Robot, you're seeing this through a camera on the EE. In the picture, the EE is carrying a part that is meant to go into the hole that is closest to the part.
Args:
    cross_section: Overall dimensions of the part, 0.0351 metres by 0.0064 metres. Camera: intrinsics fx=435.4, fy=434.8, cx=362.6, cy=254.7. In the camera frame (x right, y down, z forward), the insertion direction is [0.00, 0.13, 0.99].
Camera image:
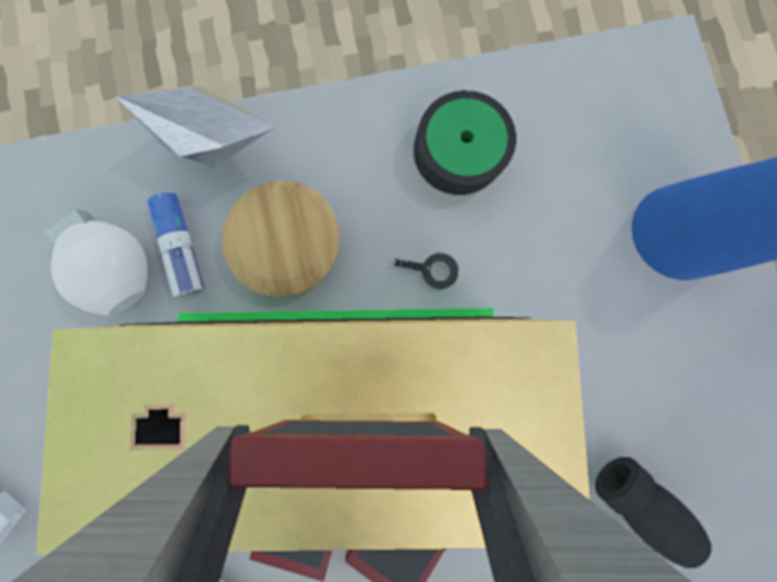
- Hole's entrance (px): [368, 427]
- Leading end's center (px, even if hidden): [361, 435]
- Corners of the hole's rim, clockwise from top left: [300, 414], [436, 412], [437, 441], [300, 443]
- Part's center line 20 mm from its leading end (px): [359, 448]
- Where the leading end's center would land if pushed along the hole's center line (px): [362, 412]
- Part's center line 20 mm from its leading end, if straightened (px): [361, 469]

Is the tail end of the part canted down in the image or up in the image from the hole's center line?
Up

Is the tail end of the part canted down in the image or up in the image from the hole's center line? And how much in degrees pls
10 degrees up

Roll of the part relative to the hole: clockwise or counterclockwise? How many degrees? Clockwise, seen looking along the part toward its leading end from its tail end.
1 degree clockwise

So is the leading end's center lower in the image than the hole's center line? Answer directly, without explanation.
No

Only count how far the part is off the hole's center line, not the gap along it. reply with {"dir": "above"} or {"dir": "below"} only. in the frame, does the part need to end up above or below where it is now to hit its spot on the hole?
{"dir": "below"}

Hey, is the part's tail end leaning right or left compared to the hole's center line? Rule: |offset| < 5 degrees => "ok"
ok
